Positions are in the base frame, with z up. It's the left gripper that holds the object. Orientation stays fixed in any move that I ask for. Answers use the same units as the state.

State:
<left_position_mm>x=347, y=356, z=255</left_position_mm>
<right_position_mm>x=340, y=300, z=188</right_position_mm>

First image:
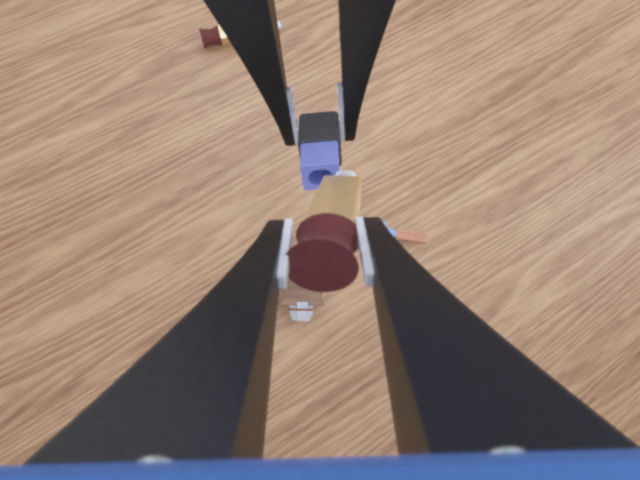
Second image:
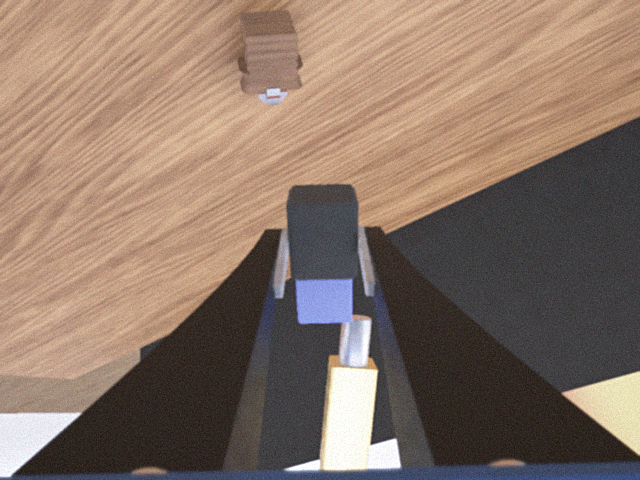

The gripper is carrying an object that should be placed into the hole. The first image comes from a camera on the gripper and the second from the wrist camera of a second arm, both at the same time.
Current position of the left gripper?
x=347, y=356, z=255
